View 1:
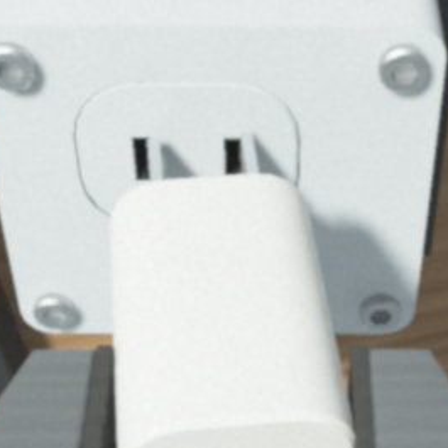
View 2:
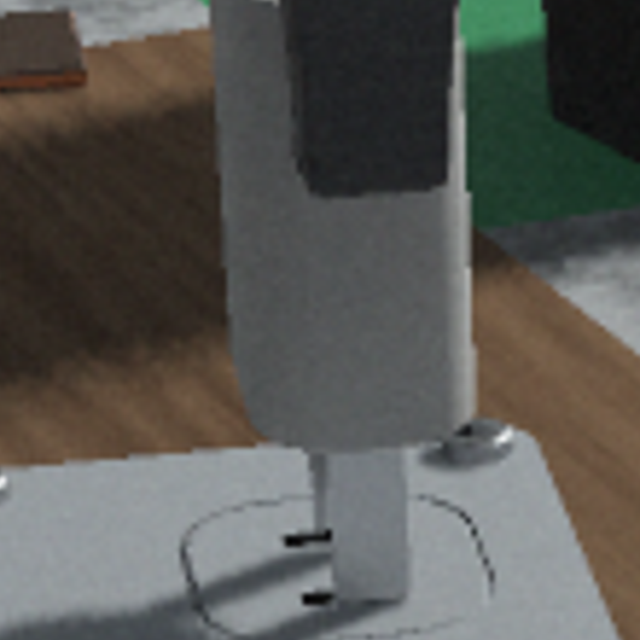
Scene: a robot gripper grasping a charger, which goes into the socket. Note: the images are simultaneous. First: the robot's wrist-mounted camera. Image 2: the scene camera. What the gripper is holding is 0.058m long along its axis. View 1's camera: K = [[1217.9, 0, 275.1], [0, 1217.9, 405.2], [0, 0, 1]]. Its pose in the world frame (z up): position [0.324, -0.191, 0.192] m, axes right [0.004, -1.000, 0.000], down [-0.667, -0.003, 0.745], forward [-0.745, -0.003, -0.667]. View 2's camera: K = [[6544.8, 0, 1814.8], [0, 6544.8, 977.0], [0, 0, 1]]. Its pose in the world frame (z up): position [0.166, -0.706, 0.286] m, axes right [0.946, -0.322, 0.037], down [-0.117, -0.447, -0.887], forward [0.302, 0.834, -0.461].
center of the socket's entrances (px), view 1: x=188, y=159
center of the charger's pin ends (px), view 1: x=200, y=152
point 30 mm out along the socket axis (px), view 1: x=176, y=307
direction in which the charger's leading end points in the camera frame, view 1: [-0.11, -0.74, 0.67]
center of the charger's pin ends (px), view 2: x=361, y=562
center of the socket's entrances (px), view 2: x=336, y=565
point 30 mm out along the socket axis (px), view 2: x=312, y=239
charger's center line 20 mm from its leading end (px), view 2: x=351, y=356
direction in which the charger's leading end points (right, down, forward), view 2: [-0.08, 0.83, 0.55]
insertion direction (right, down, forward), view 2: [-0.04, 0.89, 0.46]
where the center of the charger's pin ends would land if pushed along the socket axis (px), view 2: x=362, y=572
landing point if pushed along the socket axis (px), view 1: x=200, y=148
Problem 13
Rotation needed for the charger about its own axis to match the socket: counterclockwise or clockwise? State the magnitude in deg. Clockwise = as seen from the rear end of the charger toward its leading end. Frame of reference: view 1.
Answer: 0°
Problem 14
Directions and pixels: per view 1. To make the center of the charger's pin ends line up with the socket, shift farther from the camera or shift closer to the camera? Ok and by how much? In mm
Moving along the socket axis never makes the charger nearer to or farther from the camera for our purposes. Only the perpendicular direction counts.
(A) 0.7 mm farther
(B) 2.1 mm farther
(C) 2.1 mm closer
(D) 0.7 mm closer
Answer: B
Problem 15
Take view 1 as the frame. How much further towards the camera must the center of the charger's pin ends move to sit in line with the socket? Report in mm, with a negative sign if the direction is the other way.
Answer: -2.1
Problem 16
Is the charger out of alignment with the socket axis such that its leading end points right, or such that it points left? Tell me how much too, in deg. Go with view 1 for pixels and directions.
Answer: 6° left
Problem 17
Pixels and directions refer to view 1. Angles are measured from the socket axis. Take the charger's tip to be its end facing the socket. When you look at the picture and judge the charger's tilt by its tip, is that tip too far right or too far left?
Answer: The tip is too far left.
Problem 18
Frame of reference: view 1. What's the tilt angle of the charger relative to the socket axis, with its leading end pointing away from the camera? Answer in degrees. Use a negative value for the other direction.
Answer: 1
